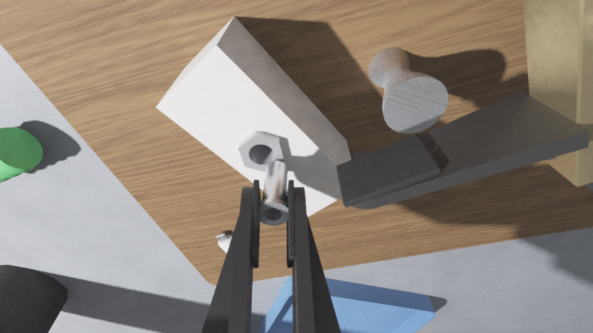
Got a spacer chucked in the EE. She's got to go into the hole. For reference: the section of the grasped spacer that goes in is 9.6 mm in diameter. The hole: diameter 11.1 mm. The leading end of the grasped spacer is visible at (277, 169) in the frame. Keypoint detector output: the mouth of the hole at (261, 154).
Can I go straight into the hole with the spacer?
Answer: Not yet. Shift the spacer 7.3 mm left and 5.9 mm towards the camera. Then guide it straight in.

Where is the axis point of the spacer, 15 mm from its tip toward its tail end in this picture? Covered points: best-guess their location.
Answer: (274, 192)

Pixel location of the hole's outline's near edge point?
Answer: (262, 144)

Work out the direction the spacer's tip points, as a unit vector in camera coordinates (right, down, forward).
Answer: [0.01, -0.62, 0.78]

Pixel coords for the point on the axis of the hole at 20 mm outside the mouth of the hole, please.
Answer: (257, 186)

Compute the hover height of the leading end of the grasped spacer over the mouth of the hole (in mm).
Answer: 1.8

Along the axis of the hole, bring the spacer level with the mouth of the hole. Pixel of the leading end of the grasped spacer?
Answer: (277, 166)
